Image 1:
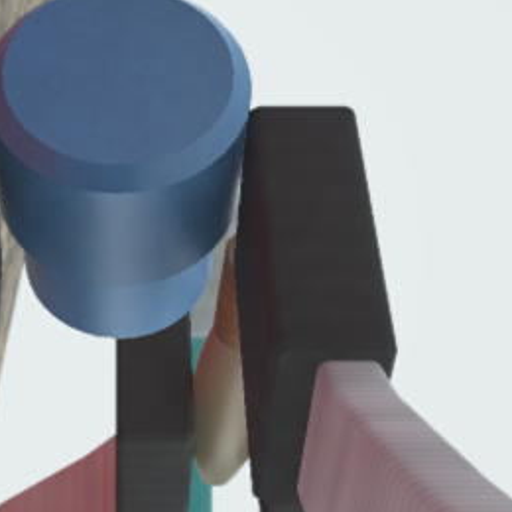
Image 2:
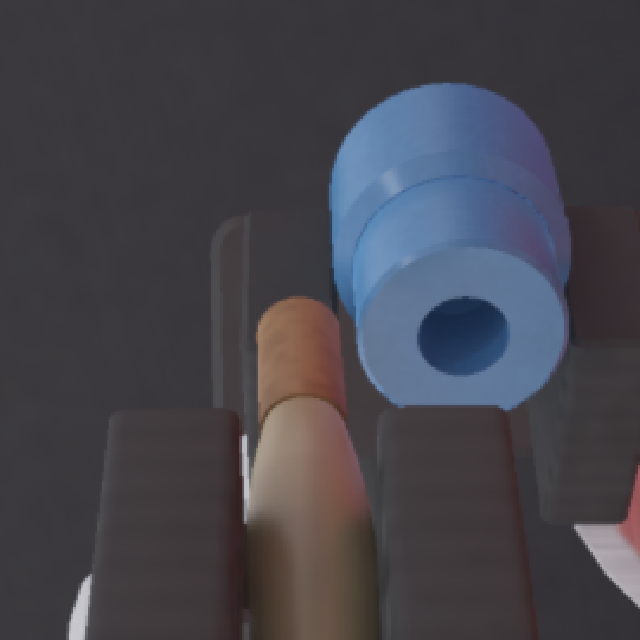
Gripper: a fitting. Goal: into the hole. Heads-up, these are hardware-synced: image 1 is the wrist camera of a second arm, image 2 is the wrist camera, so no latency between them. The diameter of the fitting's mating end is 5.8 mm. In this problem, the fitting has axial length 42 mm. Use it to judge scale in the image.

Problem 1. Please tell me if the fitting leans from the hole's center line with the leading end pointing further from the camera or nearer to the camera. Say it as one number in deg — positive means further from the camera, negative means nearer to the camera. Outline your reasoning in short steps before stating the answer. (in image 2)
If it were straight, the fitting would be seen about 32° from end-on
It's seen about 34° from end-on
Its rear end leans 34 - 32 = 2° further from the camera, so its leading end points nearer to the camera
So: -2

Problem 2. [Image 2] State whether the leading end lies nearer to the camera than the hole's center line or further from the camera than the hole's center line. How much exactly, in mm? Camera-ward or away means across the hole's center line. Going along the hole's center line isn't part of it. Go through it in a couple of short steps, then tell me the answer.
Leading end at [298, 330], hole at [463, 336]
Gap along the axis ≈ 0.8 mm
Pushed straight in, it lands at [298, 324]
Its miss has a component of 25.3 px nearer to the camera
Scale that way ≈ 11.93 px/mm
Offset = 25.3 / 11.93 = 2.1 mm
So: 2.1 mm nearer

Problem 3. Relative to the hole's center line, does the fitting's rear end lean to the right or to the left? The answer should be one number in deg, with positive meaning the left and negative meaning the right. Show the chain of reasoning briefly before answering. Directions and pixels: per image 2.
Leading end at [298, 330]
20 mm back along its center line: [308, 511]
If it were straight, that would be at [299, 503]
The difference has a component of 7.9 px to the right
At about 16.1 px/mm, that's 7.9 / 16.1 = 0.5 mm
Its rear end leans asin(0.5 / 20) = 1° that way, so its leading end points to the left
So: -1

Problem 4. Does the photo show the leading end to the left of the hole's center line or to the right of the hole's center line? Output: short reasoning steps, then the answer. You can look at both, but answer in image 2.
Leading end at [298, 330], hole at [463, 336]
Gap along the axis ≈ 0.8 mm
Pushed straight in, it lands at [298, 324]
Its miss has a component of 163.4 px to the left
Scale that way ≈ 13.95 px/mm
Offset = 163.4 / 13.95 = 11.7 mm
So: Left
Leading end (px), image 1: [260, 252]
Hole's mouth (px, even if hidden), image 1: [118, 259]
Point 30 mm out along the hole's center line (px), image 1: [118, 417]
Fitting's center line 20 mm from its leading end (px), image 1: [236, 370]
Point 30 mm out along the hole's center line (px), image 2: [503, 613]
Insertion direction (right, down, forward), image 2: [-0.02, -0.64, 0.76]
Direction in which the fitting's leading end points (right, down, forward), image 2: [-0.04, -0.67, 0.74]
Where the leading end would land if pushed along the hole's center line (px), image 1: [261, 247]
